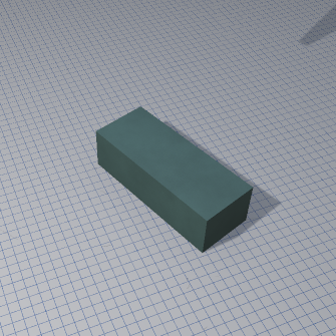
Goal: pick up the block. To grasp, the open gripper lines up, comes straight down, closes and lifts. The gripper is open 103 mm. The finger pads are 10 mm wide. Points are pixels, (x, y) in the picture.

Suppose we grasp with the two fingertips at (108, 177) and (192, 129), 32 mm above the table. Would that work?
Yes.
